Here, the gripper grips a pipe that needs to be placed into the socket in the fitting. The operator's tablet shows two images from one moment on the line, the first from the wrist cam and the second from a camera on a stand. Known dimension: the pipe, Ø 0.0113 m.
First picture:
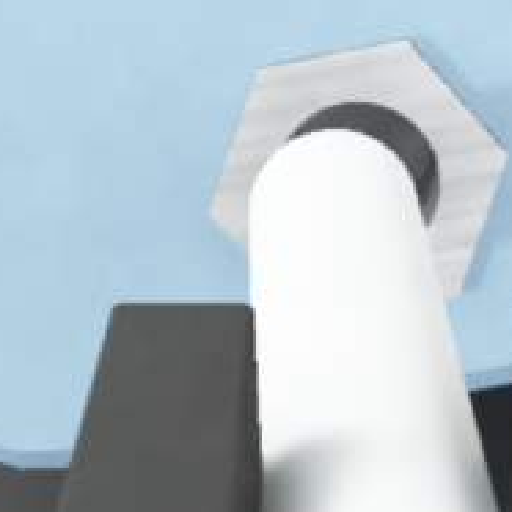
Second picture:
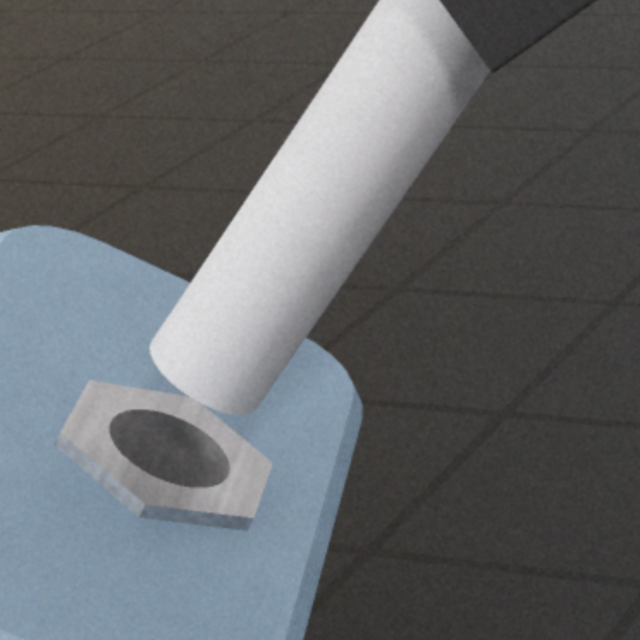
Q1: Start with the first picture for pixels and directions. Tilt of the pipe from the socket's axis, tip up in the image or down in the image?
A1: up
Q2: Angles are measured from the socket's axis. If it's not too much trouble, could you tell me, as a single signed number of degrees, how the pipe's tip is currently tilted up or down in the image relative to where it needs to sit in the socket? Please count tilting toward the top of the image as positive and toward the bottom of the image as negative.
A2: +7°
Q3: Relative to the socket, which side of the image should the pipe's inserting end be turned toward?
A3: Right
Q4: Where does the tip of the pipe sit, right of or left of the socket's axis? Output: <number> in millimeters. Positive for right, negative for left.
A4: -1.5
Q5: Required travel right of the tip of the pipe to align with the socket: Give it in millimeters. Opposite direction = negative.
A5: 1.5
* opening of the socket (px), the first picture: (357, 183)
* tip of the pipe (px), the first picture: (334, 210)
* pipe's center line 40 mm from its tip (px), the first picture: (368, 462)
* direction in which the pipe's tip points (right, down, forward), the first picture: [-0.04, -0.23, 0.97]
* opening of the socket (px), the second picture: (170, 447)
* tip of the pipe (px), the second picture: (204, 374)
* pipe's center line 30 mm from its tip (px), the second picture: (382, 112)
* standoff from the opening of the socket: 9.1 mm
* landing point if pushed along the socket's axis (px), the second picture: (165, 454)
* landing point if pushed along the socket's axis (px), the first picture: (337, 185)
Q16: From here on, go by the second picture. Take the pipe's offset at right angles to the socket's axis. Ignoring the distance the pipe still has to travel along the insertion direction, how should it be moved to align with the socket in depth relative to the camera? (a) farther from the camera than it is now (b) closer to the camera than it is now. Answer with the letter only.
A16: a
